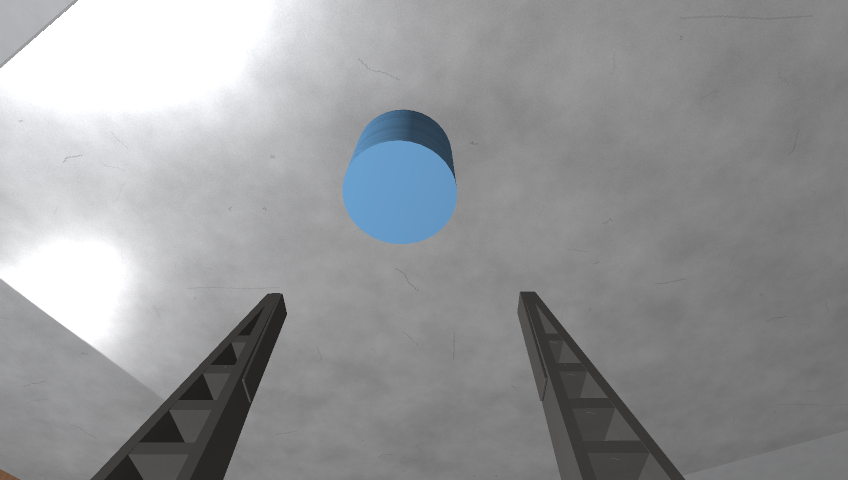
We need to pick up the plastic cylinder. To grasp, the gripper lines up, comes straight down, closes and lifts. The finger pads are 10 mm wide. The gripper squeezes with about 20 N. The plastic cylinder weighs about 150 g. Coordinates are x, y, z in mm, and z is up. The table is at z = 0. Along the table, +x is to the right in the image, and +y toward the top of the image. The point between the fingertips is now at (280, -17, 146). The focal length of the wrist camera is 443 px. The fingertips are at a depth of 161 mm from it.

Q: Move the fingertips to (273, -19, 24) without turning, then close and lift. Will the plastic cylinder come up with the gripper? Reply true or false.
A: true
